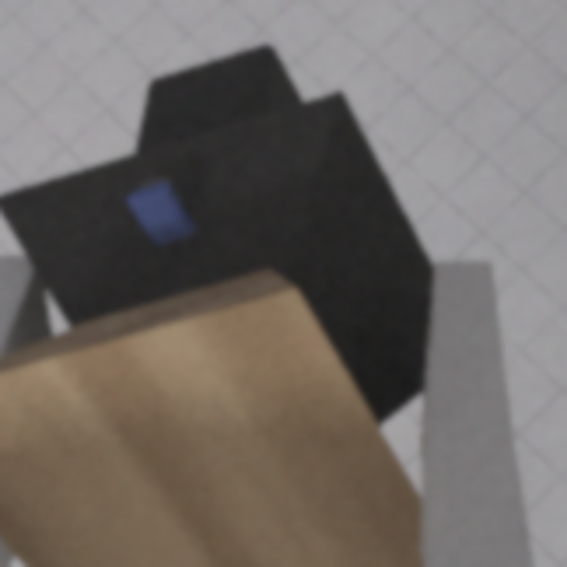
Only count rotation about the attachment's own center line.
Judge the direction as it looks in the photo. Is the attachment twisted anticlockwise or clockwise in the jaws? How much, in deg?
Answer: Anticlockwise, 20 degrees

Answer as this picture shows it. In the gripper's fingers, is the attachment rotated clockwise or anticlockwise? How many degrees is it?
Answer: Anticlockwise, 20 degrees

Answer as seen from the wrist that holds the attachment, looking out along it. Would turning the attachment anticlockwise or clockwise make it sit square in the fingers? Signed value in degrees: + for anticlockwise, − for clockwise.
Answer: -20

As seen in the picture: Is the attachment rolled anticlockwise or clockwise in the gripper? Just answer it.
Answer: Anticlockwise
